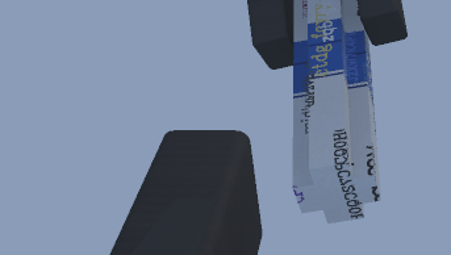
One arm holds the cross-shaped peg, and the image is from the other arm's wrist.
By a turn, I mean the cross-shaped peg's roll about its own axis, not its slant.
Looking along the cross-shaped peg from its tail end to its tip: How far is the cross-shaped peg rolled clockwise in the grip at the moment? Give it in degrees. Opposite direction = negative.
-4
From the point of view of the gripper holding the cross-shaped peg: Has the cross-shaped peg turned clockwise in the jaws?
No
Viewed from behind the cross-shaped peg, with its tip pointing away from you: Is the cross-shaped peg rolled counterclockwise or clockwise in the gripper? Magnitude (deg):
4° counterclockwise
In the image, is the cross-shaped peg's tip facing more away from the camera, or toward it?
Toward
